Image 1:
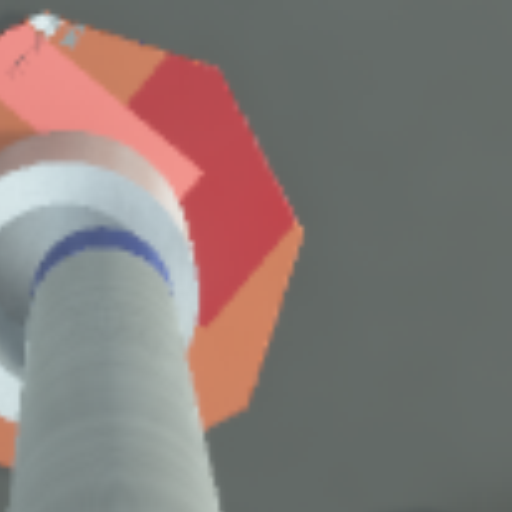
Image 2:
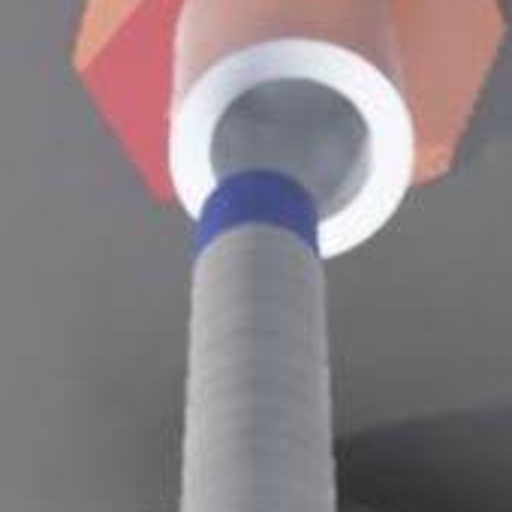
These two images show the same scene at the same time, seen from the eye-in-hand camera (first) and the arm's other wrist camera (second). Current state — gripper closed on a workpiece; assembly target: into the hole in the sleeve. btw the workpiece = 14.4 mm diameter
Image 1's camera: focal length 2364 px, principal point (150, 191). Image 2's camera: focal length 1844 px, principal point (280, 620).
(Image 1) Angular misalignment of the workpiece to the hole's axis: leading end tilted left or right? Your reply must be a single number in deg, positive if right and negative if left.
-1

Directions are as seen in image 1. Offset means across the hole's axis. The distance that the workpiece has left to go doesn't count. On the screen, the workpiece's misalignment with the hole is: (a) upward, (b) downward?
(a) upward

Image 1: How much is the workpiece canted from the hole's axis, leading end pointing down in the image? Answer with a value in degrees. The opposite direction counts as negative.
0

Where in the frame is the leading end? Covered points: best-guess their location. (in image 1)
(101, 295)

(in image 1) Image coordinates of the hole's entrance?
(63, 297)

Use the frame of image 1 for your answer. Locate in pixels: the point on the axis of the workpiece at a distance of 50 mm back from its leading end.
(107, 410)

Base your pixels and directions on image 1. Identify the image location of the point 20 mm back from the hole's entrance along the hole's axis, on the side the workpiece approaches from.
(59, 335)

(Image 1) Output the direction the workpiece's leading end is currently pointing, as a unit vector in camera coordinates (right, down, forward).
[-0.03, -0.14, 0.99]

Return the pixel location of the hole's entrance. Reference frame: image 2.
(291, 155)

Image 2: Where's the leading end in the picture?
(258, 220)

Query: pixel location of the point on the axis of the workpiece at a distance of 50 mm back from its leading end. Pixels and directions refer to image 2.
(258, 481)

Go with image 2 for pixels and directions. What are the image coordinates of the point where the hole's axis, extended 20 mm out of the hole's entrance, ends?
(296, 240)

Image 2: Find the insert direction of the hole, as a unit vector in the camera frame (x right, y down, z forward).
[-0.02, -0.67, 0.74]

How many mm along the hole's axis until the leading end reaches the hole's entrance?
12 mm

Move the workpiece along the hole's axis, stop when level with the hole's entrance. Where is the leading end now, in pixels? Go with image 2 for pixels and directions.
(257, 172)

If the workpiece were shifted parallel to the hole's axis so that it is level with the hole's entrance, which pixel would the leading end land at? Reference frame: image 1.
(102, 275)

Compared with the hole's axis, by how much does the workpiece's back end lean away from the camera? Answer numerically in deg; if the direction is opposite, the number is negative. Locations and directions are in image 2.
0

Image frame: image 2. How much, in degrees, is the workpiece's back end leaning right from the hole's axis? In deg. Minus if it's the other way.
-1
